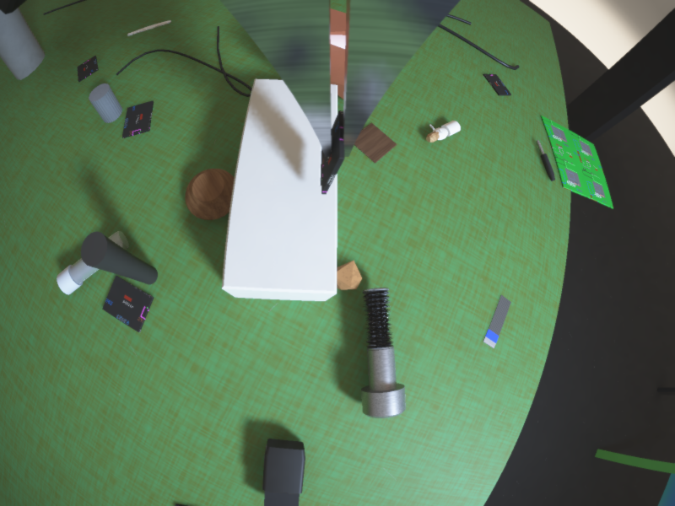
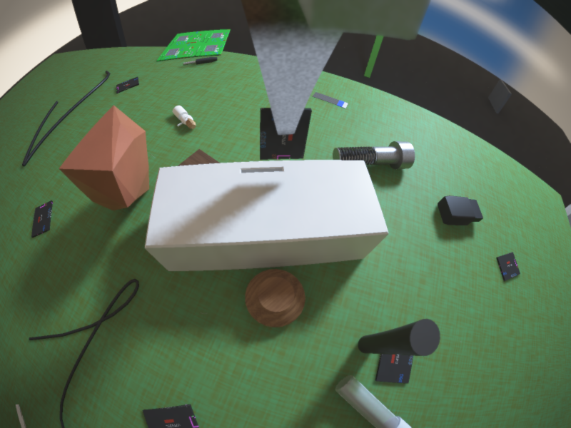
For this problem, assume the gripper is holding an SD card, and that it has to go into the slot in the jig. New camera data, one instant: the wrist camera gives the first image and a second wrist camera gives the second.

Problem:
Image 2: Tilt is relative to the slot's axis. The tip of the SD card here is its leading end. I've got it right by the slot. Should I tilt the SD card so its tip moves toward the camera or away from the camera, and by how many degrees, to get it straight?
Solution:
Tip away from the camera, 4°
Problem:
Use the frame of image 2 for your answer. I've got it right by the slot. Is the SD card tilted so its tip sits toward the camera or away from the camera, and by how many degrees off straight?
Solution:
Tip toward the camera, 4°
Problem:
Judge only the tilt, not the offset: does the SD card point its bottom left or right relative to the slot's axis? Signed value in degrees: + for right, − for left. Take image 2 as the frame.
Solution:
1
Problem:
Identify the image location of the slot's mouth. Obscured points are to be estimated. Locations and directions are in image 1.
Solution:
(323, 164)
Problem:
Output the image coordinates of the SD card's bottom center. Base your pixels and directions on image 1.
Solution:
(324, 172)
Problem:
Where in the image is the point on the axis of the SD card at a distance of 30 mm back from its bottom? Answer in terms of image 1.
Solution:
(340, 135)
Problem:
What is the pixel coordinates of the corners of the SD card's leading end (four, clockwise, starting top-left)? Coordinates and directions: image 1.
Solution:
(322, 151), (326, 152), (325, 194), (321, 194)
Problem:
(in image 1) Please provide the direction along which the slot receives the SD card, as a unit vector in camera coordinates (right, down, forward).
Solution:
[-0.16, 0.24, 0.96]
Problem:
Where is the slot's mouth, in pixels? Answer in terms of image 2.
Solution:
(261, 169)
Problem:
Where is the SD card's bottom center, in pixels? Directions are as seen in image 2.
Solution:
(281, 158)
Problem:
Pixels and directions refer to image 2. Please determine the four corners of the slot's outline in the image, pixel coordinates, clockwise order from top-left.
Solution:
(240, 169), (282, 167), (283, 170), (240, 172)
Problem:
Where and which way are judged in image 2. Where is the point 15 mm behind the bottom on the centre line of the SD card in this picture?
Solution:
(283, 136)
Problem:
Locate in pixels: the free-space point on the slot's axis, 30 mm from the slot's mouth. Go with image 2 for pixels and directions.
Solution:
(263, 130)
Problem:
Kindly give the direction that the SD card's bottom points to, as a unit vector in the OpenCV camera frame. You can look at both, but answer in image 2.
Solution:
[-0.07, 0.56, 0.82]
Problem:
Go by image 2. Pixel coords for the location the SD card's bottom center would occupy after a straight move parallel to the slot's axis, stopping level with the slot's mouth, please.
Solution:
(280, 170)
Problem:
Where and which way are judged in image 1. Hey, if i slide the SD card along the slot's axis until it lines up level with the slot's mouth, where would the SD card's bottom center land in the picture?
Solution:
(321, 182)
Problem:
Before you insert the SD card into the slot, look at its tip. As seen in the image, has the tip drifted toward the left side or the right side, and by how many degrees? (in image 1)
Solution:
The left side, 4 degrees
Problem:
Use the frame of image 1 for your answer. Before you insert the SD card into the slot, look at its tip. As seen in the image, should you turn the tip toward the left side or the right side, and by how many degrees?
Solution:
The right side, 4 degrees
